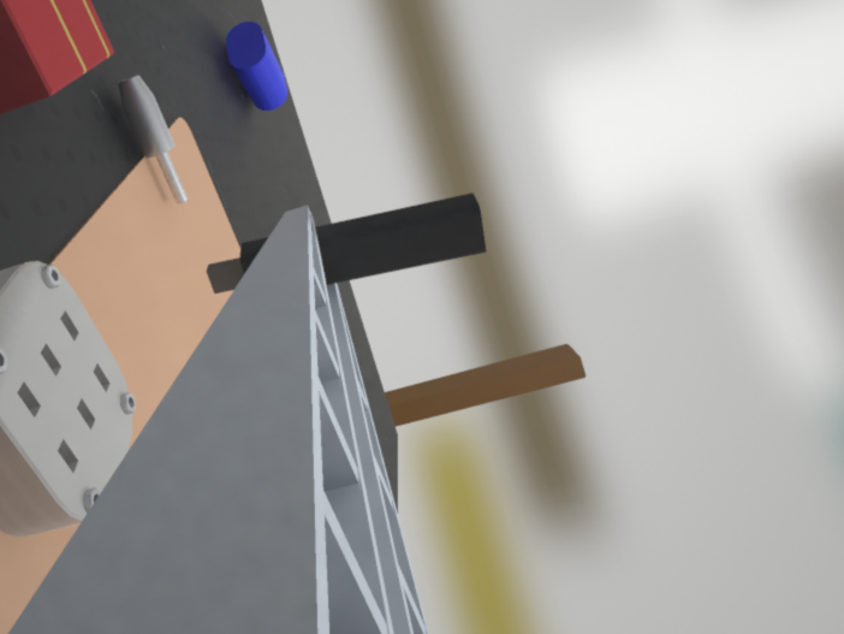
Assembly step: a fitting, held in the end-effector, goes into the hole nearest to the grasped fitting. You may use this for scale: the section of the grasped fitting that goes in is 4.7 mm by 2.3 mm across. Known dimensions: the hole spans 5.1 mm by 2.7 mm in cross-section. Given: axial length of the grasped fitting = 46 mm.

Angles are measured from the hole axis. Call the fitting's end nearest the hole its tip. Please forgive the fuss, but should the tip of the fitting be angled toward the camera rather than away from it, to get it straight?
No
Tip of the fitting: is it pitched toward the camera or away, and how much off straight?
Toward, 2°
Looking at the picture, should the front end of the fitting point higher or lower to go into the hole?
lower
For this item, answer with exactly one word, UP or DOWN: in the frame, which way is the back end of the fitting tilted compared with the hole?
DOWN
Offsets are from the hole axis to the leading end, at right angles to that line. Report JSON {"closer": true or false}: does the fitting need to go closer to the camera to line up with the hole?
{"closer": true}
